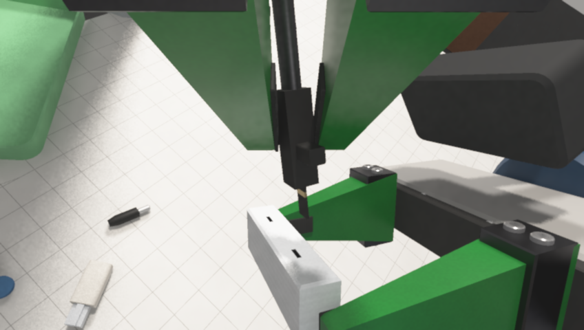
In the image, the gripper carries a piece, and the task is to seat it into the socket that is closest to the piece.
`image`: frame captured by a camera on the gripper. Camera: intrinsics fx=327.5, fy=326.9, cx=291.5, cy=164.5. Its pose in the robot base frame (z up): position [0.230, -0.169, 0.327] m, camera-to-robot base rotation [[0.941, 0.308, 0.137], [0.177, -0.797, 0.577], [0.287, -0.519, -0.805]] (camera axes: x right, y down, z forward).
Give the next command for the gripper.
Tilt the piece's rear end 5.7° right and 3.9° to the far side, pivoting on its tip. Twist it 4.5° clockwise, as seen from its rear end. Shift the piece 2 mm left and 3 mm to the far side. Then guide it straight in.
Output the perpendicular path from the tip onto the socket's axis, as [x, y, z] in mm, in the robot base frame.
[-1.9, 2.0, -2.7]
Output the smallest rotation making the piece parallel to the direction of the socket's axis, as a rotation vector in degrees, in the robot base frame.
[-3, 4, -5]
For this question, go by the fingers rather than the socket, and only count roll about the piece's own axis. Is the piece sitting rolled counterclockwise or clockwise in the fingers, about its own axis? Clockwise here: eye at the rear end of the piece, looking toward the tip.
counterclockwise
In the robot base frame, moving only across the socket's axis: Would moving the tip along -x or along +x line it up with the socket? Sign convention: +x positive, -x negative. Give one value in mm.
-2
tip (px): [304, 215]
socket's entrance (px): [296, 253]
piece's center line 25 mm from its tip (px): [295, 129]
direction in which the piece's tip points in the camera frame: [0.10, 0.95, 0.31]
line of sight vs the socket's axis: 60.8°
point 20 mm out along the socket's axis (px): [296, 190]
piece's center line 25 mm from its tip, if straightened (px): [305, 127]
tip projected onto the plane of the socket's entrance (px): [303, 258]
